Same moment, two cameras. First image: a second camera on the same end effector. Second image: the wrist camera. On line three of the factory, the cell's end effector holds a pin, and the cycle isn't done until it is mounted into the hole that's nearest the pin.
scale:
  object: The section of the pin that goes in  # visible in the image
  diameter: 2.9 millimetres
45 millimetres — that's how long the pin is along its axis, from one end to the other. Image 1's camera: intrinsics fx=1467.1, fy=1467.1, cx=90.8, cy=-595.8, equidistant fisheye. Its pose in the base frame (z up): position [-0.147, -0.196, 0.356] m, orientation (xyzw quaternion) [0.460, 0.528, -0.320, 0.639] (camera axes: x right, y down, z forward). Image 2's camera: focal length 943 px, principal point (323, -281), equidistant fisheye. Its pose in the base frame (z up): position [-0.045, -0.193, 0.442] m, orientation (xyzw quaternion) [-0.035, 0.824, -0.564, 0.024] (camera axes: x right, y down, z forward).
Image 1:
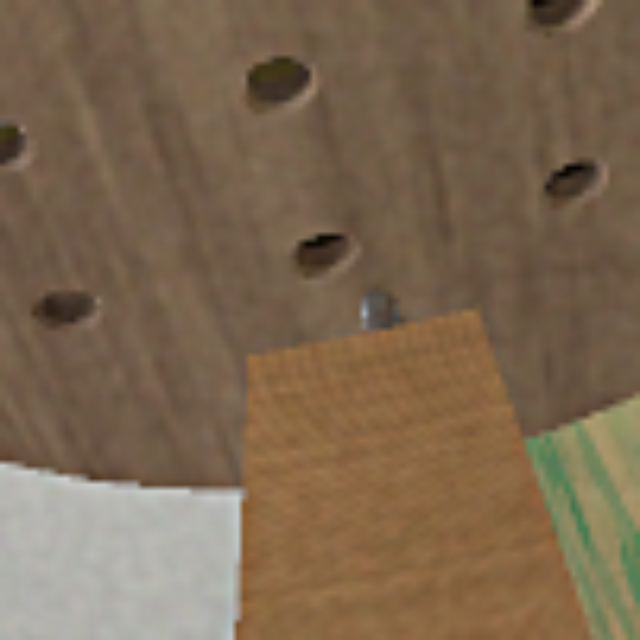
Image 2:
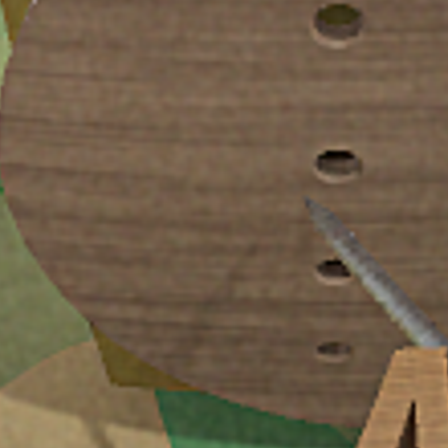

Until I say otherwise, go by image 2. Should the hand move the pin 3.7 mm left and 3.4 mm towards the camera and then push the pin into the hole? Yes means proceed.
No. That move goes the wrong way. Swing the pin's rear end 32 degrees left, pivoting on its tip. Shift the pin 3.7 mm right and 3.4 mm towards the camera. Then slide it straight in.
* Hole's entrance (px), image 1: (323, 256)
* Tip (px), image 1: (373, 288)
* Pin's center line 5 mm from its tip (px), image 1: (379, 308)
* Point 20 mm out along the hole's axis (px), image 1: (369, 448)
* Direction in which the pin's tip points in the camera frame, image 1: [0.09, 0.24, 0.97]
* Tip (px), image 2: (304, 197)
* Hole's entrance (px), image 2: (337, 167)
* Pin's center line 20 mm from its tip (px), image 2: (405, 314)
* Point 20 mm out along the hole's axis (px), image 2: (339, 308)
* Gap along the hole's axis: 1.9 mm
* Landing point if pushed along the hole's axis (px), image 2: (304, 185)
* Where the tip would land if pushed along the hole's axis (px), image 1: (369, 271)
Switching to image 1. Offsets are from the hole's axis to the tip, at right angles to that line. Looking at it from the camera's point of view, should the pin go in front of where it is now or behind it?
front
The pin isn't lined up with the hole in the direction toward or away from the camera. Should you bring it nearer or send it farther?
Nearer
